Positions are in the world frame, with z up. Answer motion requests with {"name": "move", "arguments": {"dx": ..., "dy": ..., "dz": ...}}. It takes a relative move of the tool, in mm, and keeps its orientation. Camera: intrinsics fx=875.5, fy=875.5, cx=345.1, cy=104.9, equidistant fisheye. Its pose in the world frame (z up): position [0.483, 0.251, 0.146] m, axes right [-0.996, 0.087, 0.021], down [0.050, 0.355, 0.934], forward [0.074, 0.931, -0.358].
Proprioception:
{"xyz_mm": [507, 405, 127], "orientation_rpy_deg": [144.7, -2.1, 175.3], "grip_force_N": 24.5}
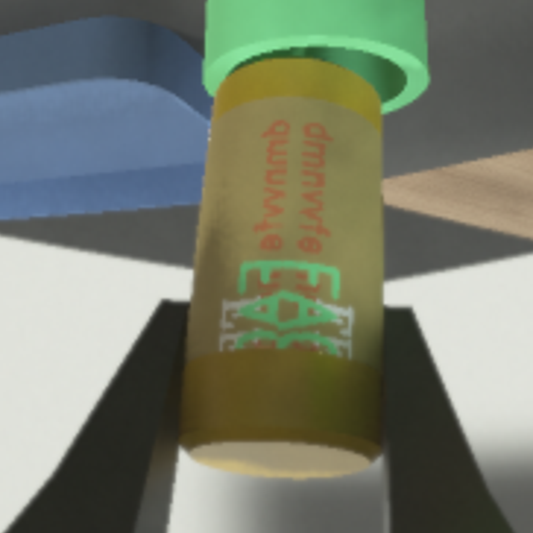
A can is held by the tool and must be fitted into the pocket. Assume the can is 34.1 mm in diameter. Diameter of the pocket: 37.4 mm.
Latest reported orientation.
[144.7, -2.1, 175.3]
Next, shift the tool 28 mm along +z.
{"name": "move", "arguments": {"dx": 0, "dy": 0, "dz": 28}}
